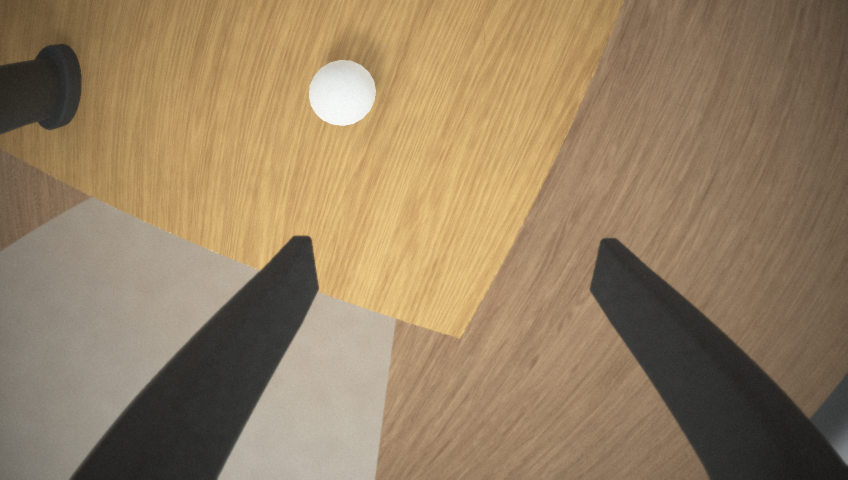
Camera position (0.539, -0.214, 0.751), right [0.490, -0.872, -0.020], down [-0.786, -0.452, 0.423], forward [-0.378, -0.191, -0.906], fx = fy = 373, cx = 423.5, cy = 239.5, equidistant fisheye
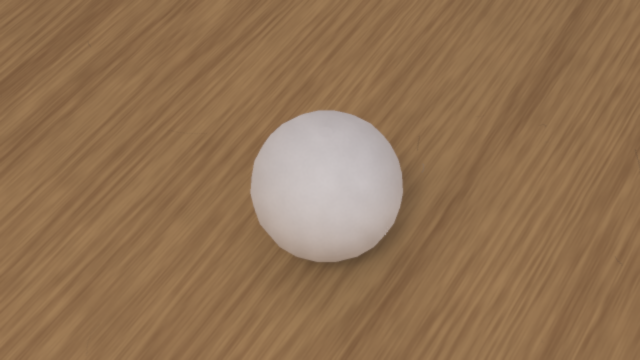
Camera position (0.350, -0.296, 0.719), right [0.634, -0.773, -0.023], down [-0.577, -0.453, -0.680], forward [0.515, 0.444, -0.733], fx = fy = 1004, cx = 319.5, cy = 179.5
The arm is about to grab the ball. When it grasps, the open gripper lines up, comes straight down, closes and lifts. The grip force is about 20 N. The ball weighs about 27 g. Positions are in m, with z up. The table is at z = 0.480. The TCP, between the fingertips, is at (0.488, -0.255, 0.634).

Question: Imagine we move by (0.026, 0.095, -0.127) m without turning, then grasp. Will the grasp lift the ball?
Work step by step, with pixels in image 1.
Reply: Open fingertips: (265, 81) and (420, 70)
Their height above the table: 0.027 m
Way in: clear.
The fingers overlap it by 0.017 m from their tips.
Width at the pads: 0.041 m
Once gripped, the pads press on it about 15° from head-on.
Weight: about 27 g
Center of mass: (342, 92), 0.011 m horizontally from the middle of where it's gripped
The pads can hold that.
Answer: Yes

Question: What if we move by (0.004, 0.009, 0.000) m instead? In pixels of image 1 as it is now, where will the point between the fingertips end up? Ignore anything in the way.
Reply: (442, 246)

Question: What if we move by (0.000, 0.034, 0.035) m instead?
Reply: (354, 275)
